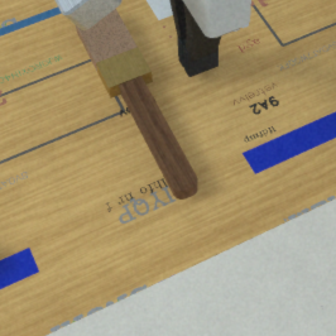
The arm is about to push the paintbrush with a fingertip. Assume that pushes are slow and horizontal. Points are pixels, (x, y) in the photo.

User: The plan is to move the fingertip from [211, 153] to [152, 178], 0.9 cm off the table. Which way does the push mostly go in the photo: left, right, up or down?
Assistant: left

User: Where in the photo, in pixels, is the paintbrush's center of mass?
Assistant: [132, 88]

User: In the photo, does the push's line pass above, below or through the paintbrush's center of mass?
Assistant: Below it

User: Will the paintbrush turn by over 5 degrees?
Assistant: Yes
